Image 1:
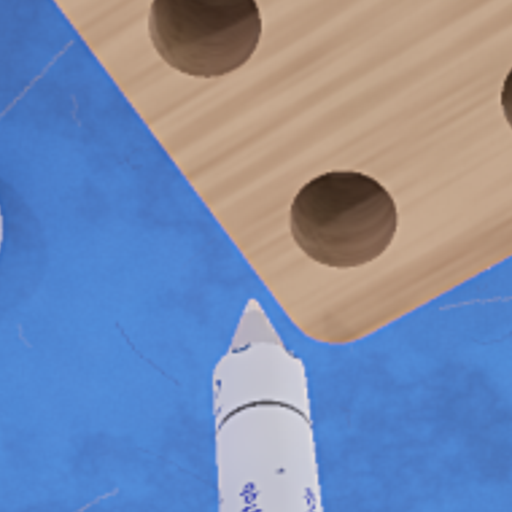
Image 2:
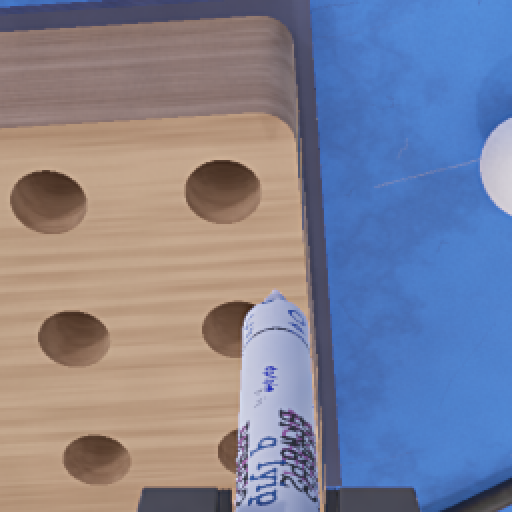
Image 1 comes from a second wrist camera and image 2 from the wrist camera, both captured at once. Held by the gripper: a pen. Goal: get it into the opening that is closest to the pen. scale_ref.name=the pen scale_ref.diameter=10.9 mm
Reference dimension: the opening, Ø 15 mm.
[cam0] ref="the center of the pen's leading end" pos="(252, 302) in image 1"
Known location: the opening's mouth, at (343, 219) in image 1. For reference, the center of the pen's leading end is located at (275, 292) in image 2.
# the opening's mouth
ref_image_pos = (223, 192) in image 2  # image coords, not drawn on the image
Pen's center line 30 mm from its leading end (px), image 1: (268, 480)
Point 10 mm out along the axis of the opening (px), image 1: (343, 253)
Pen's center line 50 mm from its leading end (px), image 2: (277, 458)
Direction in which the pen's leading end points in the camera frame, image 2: [-0.01, -0.23, 0.97]
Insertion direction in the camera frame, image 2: [0.00, -0.44, 0.90]
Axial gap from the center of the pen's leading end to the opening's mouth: 23 mm
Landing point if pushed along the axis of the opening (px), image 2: (275, 215)
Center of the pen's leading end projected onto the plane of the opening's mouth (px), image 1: (259, 220)

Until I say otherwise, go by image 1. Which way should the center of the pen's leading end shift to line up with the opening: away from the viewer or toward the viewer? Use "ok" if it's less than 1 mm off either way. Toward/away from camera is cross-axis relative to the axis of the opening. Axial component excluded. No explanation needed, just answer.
ok

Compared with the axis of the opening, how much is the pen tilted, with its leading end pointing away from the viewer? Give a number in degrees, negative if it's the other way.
-11

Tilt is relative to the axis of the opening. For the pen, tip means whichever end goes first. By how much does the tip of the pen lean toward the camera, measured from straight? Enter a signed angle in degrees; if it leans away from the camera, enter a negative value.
11°

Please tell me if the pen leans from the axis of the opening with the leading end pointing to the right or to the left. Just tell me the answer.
Left

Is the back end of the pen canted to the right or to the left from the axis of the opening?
Right
